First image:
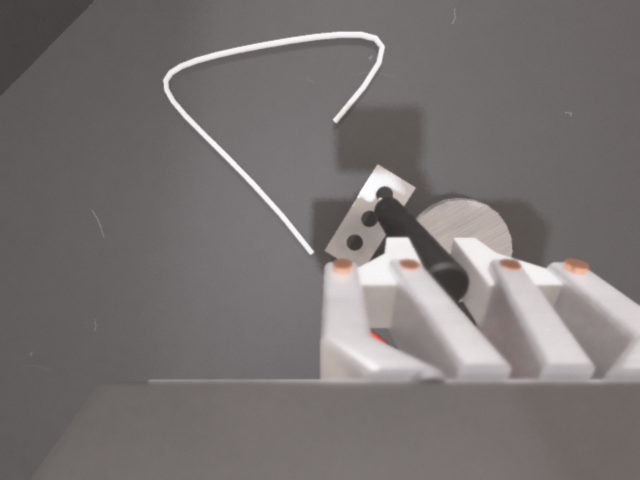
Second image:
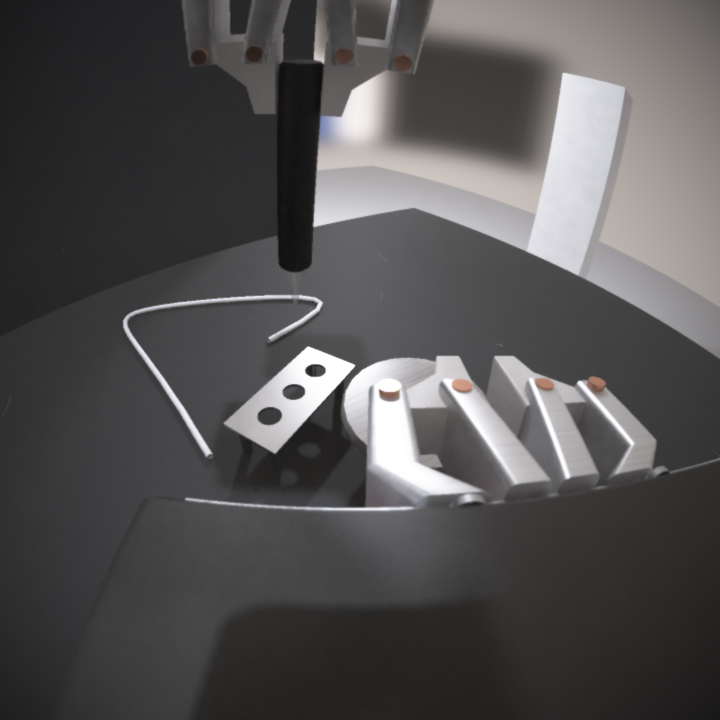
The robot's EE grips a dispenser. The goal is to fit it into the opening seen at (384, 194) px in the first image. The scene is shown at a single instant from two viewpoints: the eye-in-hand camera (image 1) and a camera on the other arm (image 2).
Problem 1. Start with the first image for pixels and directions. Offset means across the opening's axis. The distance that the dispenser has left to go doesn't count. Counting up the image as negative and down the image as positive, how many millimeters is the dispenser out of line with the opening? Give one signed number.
+4 mm
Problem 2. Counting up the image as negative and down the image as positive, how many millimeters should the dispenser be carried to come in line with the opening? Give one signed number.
-4 mm
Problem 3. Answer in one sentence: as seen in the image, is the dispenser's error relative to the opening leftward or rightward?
Its error is leftward.
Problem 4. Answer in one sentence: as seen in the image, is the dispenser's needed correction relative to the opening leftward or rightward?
Its needed correction is rightward.
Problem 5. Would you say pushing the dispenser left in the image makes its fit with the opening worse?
Yes
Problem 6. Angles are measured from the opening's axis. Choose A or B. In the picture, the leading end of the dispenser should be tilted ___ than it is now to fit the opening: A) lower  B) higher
A
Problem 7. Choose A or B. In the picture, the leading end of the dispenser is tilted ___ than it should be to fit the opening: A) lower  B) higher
B
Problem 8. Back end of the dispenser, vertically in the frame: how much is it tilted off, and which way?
14°, down
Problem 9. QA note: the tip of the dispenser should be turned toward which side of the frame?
Right
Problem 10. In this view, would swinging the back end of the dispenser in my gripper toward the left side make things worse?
No
